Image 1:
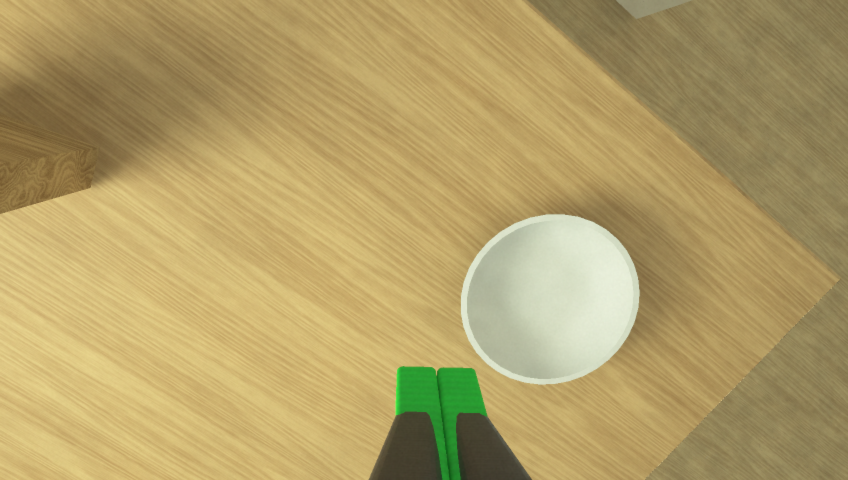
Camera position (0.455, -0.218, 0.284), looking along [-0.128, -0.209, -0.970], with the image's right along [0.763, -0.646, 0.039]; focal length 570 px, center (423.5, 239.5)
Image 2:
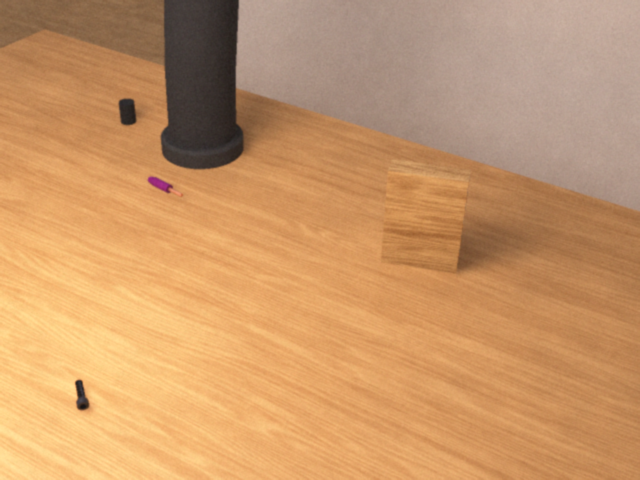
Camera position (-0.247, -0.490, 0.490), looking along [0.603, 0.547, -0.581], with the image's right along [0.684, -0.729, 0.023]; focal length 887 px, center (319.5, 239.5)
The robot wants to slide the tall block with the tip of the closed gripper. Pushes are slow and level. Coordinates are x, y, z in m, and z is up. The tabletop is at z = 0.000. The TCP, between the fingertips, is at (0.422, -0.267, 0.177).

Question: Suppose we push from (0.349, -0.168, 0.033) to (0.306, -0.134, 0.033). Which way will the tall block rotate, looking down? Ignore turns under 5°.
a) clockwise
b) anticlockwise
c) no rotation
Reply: a
